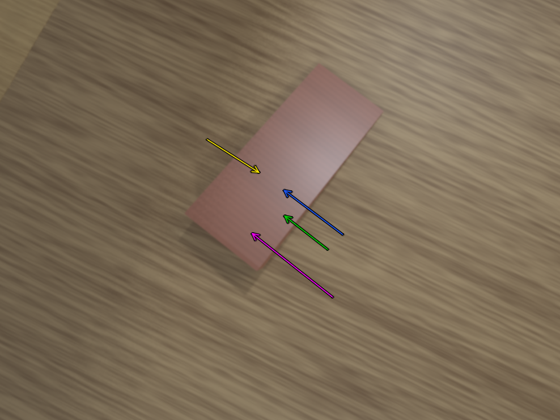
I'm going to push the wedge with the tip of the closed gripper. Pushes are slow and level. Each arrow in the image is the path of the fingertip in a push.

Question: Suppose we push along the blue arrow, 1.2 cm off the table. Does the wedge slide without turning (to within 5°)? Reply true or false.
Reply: true
